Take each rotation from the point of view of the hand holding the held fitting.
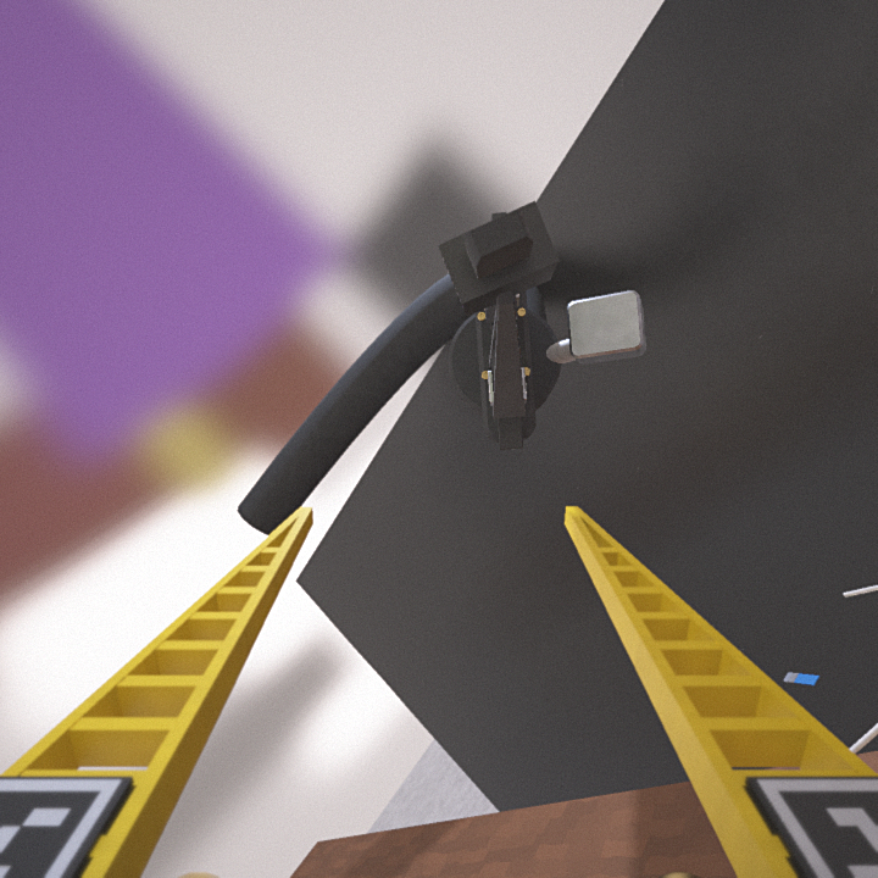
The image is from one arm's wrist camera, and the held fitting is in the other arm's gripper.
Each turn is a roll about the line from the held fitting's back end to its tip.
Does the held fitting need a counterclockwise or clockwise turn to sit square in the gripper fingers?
counterclockwise
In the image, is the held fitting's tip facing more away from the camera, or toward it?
toward
